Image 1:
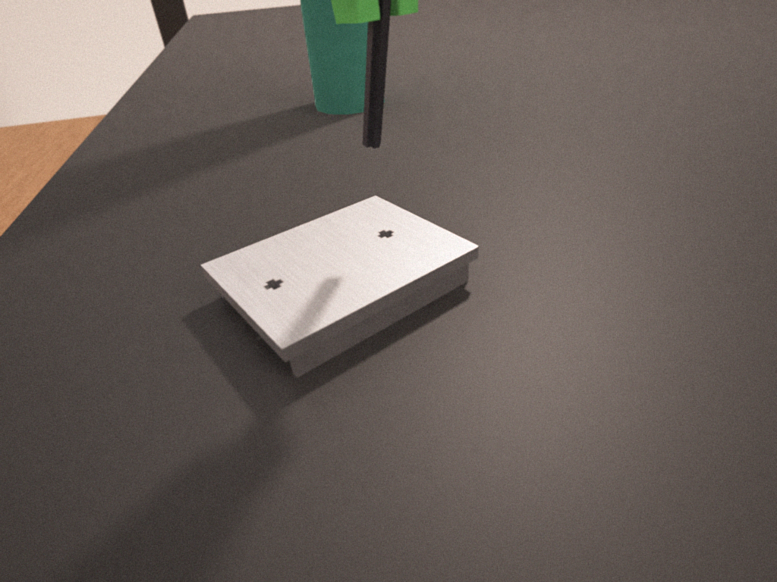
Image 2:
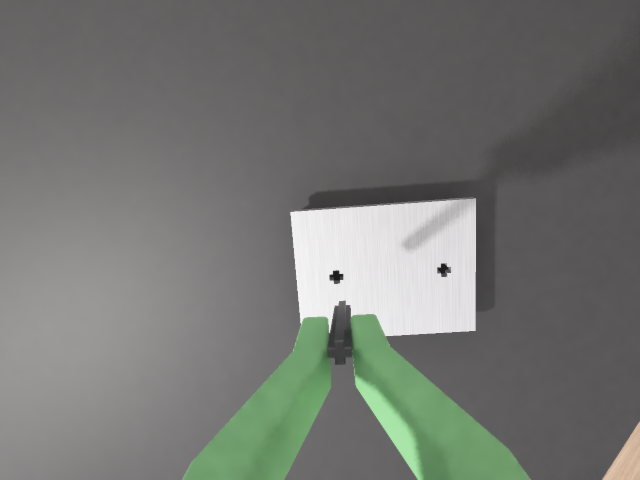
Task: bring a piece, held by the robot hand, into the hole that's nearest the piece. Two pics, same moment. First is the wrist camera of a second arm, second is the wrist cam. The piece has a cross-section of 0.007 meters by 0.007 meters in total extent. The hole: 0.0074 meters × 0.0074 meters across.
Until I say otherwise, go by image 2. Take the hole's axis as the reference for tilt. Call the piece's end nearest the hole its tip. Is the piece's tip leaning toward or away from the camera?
It's leaning away from the camera.
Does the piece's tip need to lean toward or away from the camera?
It needs to lean toward the camera.
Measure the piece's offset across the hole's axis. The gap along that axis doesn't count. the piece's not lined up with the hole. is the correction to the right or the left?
to the left
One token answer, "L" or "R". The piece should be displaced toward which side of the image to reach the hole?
L
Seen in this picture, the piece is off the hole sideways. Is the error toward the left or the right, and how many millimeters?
Toward the right, 2.3 mm
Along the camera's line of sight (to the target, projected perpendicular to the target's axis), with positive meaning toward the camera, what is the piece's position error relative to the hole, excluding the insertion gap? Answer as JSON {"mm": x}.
{"mm": -1.7}
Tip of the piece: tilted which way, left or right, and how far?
2° to the right
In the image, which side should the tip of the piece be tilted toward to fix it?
Left
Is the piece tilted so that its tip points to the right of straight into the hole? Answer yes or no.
yes
